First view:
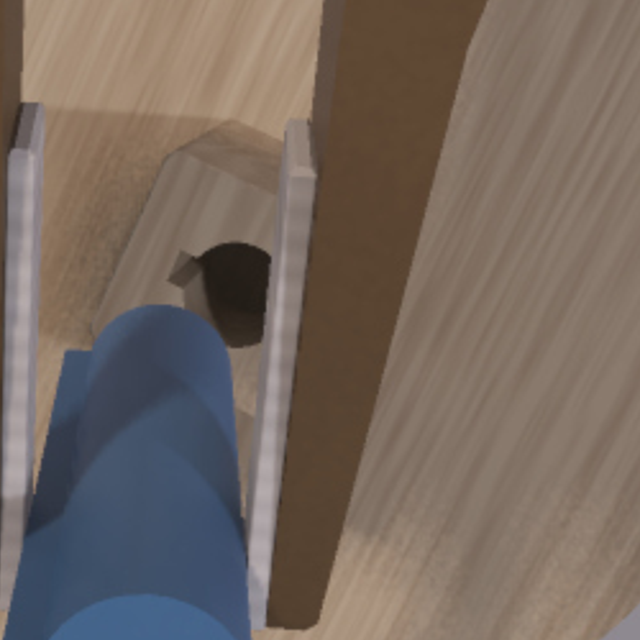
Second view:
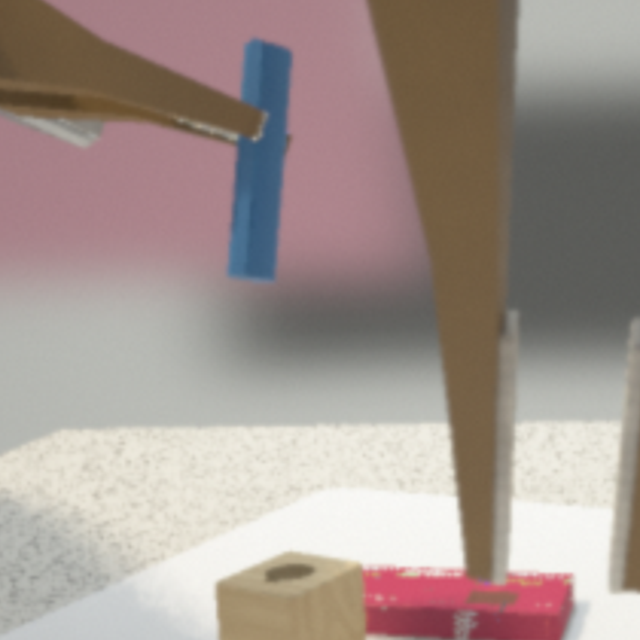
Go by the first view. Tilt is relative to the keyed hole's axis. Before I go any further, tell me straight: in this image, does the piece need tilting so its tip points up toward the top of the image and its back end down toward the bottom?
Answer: No
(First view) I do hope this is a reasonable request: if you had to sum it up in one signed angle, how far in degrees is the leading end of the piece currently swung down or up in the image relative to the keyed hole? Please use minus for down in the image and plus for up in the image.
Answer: +5°
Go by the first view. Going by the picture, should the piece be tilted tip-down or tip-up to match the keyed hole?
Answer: tip-down
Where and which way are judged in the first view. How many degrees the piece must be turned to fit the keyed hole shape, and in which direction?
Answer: 20° clockwise
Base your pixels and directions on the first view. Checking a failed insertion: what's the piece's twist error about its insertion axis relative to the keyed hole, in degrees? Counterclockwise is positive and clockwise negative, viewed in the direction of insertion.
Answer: 20°
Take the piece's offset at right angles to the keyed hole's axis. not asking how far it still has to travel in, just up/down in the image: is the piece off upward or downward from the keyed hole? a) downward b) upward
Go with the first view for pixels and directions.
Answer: b
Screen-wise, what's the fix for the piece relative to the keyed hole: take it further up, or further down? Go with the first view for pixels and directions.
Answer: Take it further down on the screen.
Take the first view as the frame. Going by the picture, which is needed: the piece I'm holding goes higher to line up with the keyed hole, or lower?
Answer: lower
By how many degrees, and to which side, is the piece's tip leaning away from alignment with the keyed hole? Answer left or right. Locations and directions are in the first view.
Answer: 9 degrees, left
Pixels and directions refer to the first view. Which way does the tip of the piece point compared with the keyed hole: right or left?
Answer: Left
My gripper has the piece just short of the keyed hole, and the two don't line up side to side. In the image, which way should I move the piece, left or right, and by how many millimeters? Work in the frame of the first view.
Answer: Left, 3 mm
